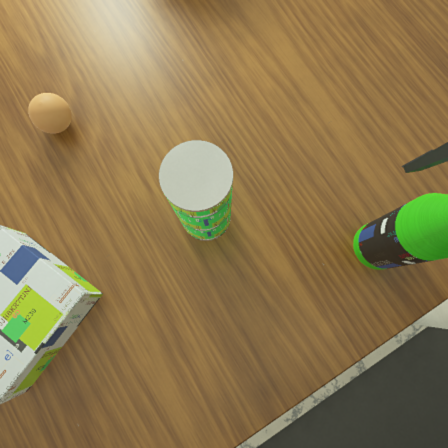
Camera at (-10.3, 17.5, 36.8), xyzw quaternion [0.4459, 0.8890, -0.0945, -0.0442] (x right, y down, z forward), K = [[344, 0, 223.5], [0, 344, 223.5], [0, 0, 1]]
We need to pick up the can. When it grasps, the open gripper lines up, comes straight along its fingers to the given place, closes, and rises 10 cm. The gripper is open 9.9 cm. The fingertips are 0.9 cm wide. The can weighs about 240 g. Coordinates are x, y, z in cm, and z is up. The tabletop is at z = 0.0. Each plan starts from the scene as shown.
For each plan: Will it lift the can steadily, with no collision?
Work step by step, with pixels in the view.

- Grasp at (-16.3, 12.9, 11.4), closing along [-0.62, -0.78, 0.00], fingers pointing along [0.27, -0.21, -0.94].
Open fingertips: (208, 138) and (241, 258)
Their height above the table: 11.4 cm
Way in: clear.
The fingers overlap it by 2.2 cm from their tips.
They meet a corner or a slope.
That's too steep for friction to hold.
Answer: No.

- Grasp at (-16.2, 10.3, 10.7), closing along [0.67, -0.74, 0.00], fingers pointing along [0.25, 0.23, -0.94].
Open fingertips: (136, 187) and (260, 175)
Their height above the table: 10.7 cm
Way in: clear.
The fingers overlap it by 3.1 cm from their tips.
Width at the pads: 5.2 cm
Once gripped, the pads press on it head-on.
Weight: about 240 g
Center of mass: (202, 200)
The pads can hold that.
Answer: Yes.

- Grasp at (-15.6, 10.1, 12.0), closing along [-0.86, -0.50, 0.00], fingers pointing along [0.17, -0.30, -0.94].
Open fingertips: (180, 244) and (198, 120)
Their height above the table: 12.0 cm
Way in: clear.
The fingers overlap it by 1.7 cm from their tips.
Width at the pads: 5.2 cm
Once gripped, the pads press on it head-on.
Weight: about 240 g
Center of mass: (202, 200)
The pads can hold that.
Answer: Yes.

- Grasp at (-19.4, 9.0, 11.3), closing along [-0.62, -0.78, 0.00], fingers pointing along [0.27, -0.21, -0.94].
Open fingertips: (193, 85) and (224, 196)
Their height above the table: 11.3 cm
Way in: a finger hits the can at (230, 186).
Answer: No.

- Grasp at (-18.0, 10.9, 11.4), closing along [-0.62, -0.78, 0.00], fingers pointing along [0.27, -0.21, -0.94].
Open fingertips: (202, 109) and (234, 224)
Their height above the table: 11.4 cm
Way in: clear.
The fingers overlap it by 2.1 cm from their tips.
They meet a corner or a slope.
That's too steep for friction to hold.
Answer: No.
